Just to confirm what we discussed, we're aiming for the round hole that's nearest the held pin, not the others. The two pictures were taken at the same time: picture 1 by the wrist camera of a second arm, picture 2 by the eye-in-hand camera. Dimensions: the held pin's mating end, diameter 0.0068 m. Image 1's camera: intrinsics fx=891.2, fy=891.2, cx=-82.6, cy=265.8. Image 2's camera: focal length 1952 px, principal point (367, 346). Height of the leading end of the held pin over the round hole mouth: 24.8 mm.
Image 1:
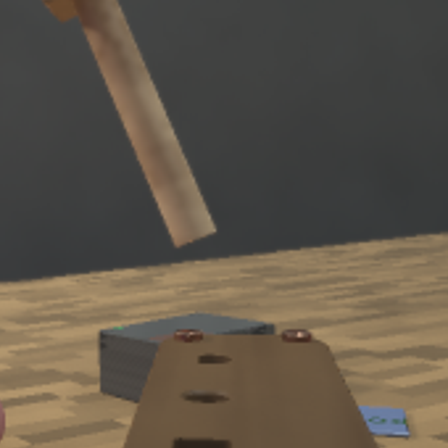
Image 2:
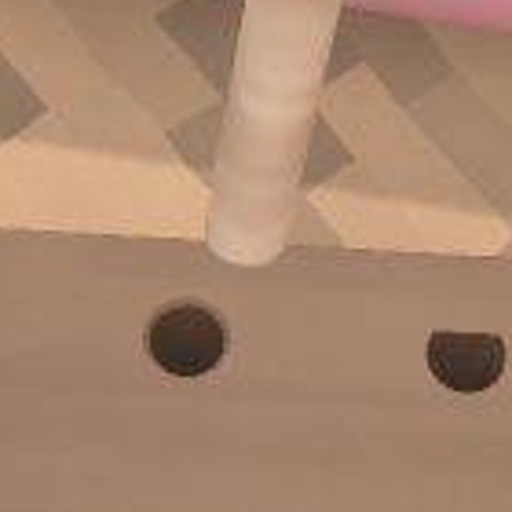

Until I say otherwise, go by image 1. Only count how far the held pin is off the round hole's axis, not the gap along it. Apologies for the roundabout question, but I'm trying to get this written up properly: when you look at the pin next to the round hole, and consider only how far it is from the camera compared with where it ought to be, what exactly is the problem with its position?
It's too far from the camera
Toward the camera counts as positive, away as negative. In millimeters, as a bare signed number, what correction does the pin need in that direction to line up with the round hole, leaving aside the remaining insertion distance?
4.6
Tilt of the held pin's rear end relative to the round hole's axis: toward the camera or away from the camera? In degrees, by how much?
Away, 6.3 degrees
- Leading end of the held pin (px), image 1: (196, 239)
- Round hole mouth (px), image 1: (206, 395)
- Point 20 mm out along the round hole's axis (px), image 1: (203, 272)
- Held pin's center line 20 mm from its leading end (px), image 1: (148, 127)
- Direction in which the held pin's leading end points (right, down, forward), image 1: [0.36, 0.93, -0.10]
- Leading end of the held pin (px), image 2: (244, 234)
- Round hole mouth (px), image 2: (186, 339)
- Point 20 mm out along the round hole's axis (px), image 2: (188, 265)
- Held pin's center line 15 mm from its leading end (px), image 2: (271, 104)
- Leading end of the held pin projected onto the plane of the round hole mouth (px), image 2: (236, 330)
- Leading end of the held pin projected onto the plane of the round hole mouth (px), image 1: (199, 388)
